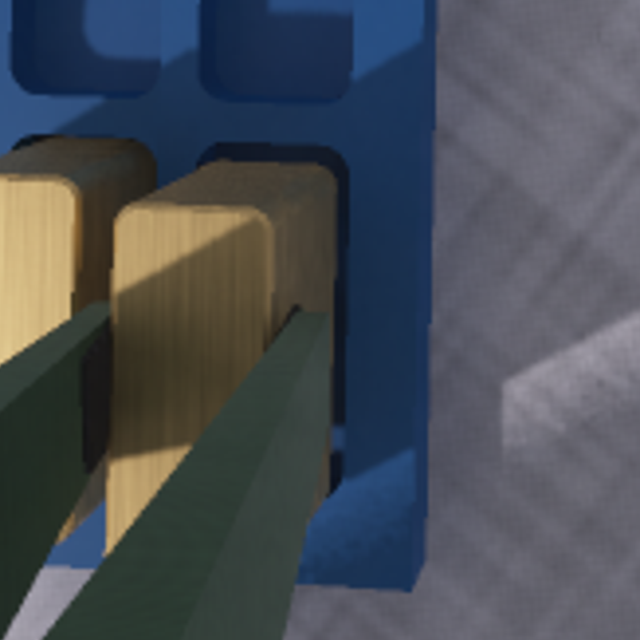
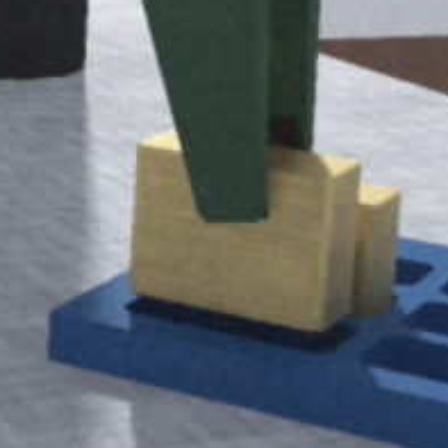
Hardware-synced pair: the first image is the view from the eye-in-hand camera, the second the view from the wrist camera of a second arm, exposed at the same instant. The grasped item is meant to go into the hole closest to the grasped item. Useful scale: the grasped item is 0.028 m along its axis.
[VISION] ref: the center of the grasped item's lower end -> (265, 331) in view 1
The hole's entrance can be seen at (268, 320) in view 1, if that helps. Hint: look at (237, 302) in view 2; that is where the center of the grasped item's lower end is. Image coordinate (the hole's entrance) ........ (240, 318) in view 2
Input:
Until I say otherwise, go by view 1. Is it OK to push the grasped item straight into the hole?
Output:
Yes. It's lined up and straight, so slide it straight in.
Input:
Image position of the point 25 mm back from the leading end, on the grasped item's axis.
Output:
(197, 394)
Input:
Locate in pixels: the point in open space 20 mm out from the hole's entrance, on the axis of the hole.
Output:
(217, 367)
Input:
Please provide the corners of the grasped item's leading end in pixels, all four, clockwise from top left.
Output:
(205, 164), (333, 169), (325, 501), (196, 492)
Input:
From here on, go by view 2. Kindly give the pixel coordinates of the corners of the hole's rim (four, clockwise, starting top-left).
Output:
(117, 309), (162, 283), (363, 326), (327, 356)
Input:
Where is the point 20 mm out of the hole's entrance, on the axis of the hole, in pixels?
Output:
(247, 213)
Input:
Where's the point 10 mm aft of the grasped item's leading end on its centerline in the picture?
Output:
(241, 249)
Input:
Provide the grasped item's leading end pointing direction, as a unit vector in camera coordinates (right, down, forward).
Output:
[-0.06, 0.98, 0.17]
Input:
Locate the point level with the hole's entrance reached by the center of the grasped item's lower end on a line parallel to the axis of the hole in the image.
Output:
(236, 318)
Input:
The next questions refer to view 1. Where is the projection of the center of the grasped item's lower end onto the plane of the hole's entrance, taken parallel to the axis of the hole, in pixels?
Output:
(272, 324)
